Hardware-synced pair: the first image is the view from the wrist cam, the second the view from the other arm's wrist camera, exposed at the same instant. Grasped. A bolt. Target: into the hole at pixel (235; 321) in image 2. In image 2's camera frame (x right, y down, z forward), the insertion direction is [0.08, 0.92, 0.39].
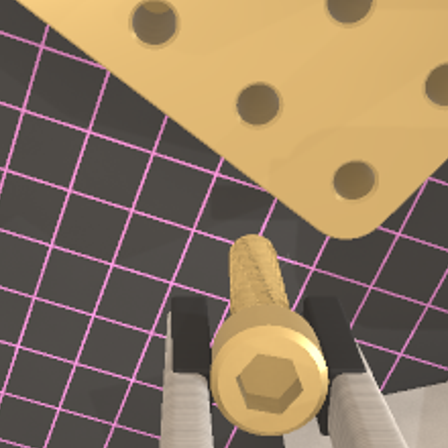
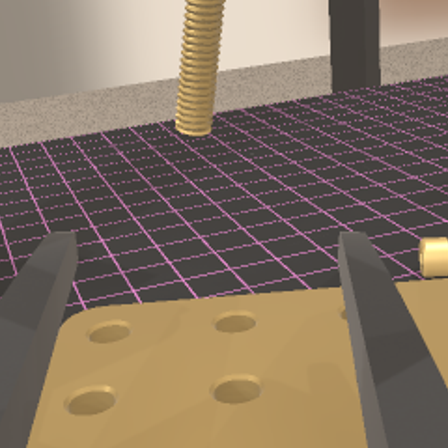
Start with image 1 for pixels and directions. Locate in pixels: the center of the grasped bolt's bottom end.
(252, 256)
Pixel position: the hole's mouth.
(258, 106)
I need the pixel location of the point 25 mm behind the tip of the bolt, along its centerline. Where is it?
(257, 291)
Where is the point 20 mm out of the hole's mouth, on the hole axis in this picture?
(266, 132)
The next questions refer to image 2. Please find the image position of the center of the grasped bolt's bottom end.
(193, 128)
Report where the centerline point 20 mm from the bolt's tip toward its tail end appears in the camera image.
(200, 55)
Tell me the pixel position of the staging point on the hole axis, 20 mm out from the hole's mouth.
(228, 253)
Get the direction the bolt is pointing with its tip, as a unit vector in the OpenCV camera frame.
[-0.12, 0.84, 0.52]
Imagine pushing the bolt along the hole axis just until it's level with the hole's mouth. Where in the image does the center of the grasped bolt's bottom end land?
(210, 297)
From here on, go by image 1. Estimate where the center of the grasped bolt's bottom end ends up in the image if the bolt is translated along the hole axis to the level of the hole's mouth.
(236, 167)
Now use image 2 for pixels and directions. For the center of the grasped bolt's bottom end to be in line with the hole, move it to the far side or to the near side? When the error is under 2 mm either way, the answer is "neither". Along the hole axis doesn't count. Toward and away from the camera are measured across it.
Near side
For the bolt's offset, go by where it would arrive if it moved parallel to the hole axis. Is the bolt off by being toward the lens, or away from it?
Away from the lens, 16.6 mm.
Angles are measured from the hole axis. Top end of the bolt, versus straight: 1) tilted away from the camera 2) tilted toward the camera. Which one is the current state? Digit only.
2
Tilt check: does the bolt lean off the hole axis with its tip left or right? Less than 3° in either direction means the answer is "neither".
Left
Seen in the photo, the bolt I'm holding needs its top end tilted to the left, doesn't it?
Yes
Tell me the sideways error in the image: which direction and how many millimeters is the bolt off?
Left, 6.0 mm
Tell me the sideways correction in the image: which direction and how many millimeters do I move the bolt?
Right, 6.0 mm
